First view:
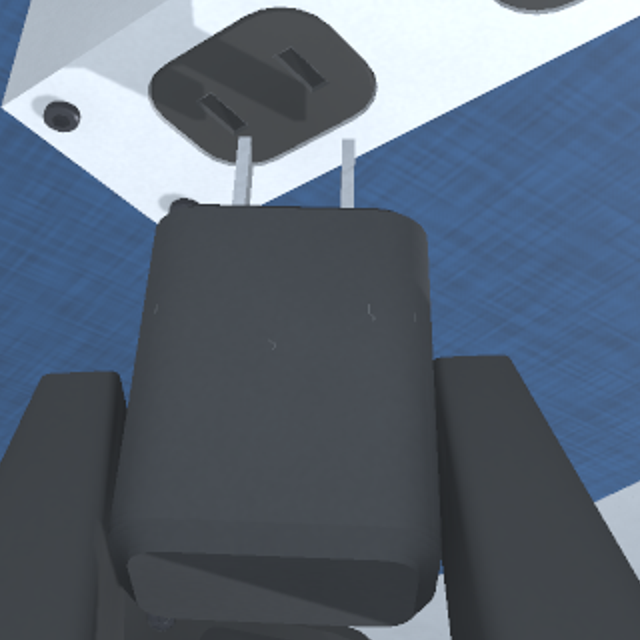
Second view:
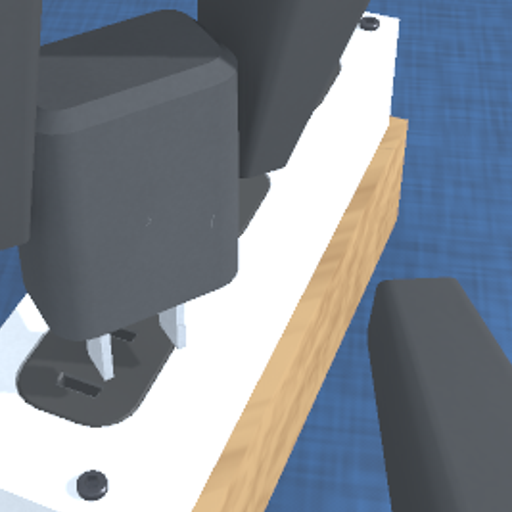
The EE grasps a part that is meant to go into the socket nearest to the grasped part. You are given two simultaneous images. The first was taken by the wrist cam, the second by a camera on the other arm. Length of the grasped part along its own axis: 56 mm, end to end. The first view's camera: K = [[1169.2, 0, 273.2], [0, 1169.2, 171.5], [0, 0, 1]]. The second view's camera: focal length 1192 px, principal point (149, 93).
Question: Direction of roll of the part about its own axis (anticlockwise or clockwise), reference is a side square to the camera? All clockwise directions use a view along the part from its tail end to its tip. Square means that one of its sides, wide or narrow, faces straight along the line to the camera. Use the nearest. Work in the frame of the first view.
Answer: Anticlockwise
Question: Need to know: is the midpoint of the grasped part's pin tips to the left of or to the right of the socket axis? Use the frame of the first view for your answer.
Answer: Right
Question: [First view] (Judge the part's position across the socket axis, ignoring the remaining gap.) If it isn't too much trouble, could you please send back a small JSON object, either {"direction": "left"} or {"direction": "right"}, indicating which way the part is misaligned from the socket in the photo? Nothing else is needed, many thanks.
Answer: {"direction": "right"}
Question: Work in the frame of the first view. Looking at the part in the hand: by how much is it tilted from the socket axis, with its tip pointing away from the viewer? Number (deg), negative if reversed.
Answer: 0
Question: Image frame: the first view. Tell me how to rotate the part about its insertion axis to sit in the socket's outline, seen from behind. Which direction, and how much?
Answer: Counterclockwise, 38 degrees
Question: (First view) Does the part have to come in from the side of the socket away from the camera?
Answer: Yes
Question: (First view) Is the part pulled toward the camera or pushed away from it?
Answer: pushed
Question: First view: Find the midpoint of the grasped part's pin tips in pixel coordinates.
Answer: (296, 153)
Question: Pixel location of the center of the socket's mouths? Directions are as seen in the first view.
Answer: (261, 92)
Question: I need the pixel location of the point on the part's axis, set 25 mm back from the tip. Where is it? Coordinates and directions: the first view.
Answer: (288, 318)
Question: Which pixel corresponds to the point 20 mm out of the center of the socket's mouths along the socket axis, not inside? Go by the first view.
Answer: (252, 217)
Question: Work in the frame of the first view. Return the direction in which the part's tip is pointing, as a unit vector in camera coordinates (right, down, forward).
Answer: [0.05, -0.74, 0.67]
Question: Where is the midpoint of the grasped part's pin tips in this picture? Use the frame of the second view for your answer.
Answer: (137, 351)
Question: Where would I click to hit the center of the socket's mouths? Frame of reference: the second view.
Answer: (97, 356)
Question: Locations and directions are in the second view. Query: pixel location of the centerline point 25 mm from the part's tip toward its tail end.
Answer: (128, 233)
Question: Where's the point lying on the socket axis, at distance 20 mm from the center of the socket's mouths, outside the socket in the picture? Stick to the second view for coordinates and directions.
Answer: (89, 266)
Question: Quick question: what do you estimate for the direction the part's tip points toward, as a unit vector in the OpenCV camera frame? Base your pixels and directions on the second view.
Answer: [0.05, 0.82, 0.57]
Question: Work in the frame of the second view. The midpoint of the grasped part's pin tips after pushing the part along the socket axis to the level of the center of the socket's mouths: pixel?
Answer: (138, 371)
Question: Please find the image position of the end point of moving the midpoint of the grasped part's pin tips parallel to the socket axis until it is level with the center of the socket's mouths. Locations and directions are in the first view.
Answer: (298, 127)
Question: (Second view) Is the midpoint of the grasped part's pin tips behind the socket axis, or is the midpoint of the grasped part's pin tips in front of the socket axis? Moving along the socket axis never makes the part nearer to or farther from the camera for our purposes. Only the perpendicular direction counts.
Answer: In front
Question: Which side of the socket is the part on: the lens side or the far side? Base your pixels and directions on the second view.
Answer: the lens side
